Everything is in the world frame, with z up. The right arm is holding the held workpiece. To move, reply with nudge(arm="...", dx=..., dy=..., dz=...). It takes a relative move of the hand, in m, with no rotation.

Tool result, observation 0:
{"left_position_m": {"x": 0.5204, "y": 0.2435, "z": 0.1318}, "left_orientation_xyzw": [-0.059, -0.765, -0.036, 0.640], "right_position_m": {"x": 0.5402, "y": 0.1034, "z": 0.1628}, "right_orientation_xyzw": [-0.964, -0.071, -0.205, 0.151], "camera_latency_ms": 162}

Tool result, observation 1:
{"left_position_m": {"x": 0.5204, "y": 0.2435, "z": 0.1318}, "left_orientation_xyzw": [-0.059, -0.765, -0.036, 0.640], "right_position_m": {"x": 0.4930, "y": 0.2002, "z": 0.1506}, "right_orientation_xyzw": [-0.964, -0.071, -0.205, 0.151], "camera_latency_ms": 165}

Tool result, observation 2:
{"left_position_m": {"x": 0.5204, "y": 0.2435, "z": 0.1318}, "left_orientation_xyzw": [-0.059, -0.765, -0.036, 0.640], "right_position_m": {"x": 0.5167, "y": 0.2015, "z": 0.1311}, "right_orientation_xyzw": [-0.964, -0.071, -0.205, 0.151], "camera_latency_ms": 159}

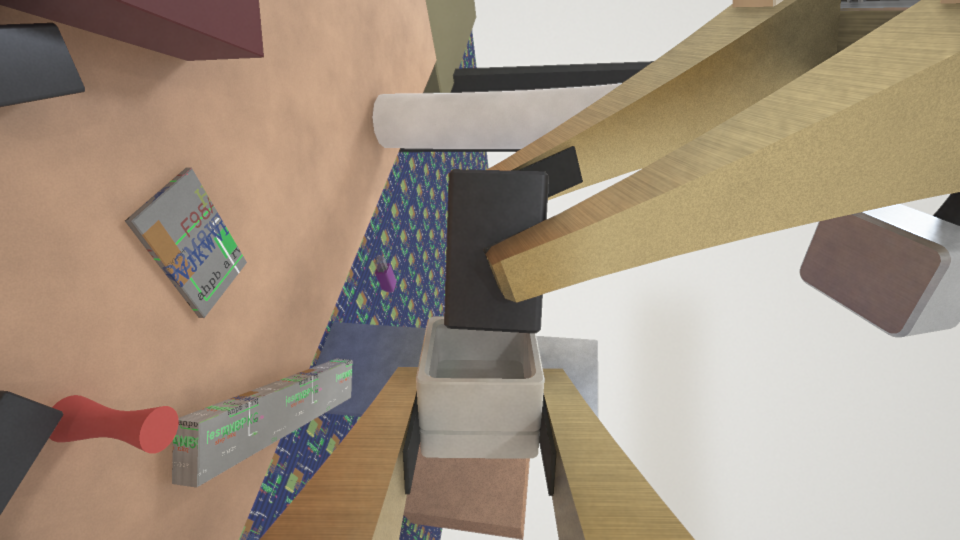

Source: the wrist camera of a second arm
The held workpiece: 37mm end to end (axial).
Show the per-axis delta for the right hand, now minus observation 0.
{"x": -0.0235, "y": 0.0981, "z": -0.0317}

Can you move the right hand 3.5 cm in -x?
nudge(arm="right", dx=-0.0350, dy=0.0000, dz=0.0000)
